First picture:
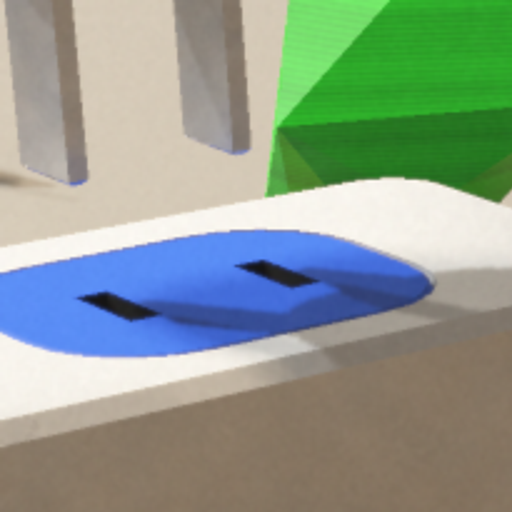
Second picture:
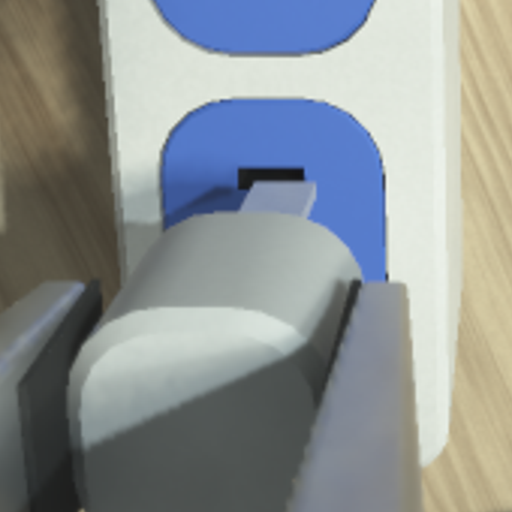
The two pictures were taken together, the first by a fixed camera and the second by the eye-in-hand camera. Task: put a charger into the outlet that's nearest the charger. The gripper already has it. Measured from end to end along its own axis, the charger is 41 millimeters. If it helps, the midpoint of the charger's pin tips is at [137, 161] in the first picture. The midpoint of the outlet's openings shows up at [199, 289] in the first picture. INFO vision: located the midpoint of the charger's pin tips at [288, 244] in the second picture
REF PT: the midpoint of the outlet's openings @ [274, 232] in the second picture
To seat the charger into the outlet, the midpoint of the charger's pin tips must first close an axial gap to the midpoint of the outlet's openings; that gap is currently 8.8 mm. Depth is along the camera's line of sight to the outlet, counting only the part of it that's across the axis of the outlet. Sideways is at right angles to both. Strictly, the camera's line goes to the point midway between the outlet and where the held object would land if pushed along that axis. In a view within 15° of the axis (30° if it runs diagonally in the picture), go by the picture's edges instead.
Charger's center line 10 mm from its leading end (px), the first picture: [125, 16]
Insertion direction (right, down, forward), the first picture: [-0.03, 0.91, 0.41]
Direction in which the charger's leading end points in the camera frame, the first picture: [-0.02, 0.91, 0.42]
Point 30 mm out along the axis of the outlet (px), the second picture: [218, 359]
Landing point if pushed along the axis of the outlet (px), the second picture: [301, 213]
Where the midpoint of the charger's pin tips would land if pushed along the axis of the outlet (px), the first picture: [147, 285]
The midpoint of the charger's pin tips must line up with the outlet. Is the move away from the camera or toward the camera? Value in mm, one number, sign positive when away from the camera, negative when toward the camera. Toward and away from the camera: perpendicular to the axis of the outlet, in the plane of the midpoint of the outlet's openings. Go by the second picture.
+3
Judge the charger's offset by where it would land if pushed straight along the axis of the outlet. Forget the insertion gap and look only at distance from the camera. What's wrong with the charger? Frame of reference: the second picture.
Too close to the camera.
